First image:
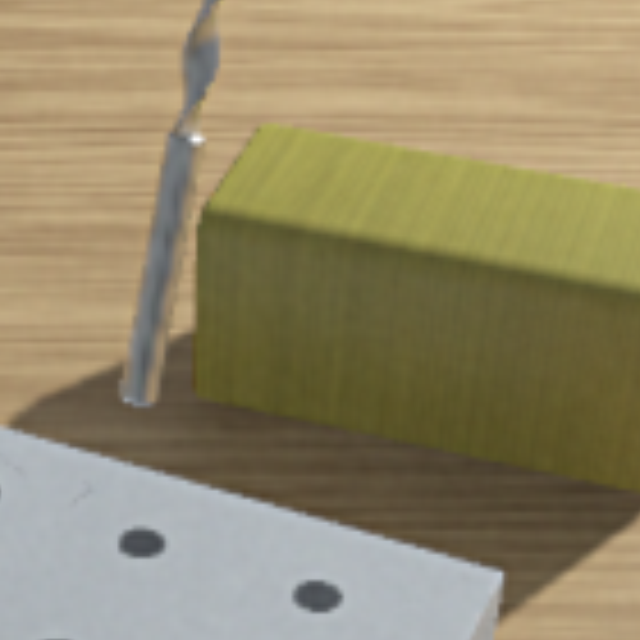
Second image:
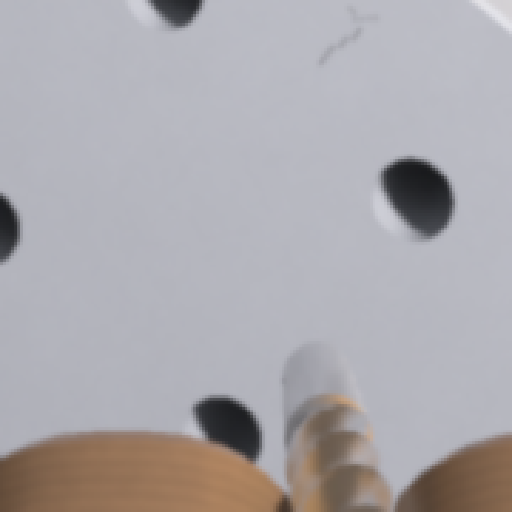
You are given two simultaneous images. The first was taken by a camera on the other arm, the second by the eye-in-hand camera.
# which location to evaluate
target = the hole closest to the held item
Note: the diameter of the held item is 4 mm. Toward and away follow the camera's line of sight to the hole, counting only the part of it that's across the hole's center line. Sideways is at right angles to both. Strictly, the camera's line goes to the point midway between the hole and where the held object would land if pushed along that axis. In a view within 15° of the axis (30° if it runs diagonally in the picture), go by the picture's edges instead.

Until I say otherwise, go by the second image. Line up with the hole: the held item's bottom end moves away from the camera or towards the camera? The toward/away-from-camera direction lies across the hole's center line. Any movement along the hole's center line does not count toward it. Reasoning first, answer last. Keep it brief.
The second image: leading end at [317, 378], hole at [413, 199]
The first image: leading end at [137, 400], hole at [141, 543]
Let g be the gap along the axis, d the offset away from the second image's camera, and s the offset to the right in the second image
s ≈ 0.3 mm
In the second image it looks 11.2 mm out along the axis: 0.36 g + 0.93 d = 11.2
In the first image it looks 15.0 mm out along the axis: 0.78 g - 0.6 d - 0.17 s = 15.0
Solving: g = 22.0 mm, d = 3.5 mm
Answer: Towards

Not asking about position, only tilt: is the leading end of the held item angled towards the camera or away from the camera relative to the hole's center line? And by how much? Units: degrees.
21° away

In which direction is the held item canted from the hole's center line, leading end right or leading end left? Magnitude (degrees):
4° left
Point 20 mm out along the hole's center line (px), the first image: [144, 397]
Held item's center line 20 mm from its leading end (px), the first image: [171, 214]
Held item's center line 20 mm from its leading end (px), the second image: [324, 419]
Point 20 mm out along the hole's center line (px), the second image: [349, 311]
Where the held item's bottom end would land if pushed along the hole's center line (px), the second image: [391, 247]
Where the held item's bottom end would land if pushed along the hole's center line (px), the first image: [135, 562]

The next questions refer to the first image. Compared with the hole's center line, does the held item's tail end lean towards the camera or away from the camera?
Away

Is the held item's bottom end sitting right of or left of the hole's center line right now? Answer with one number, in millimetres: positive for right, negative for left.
-0.7

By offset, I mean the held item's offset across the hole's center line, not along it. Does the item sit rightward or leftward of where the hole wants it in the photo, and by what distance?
Leftward, 0.7 mm
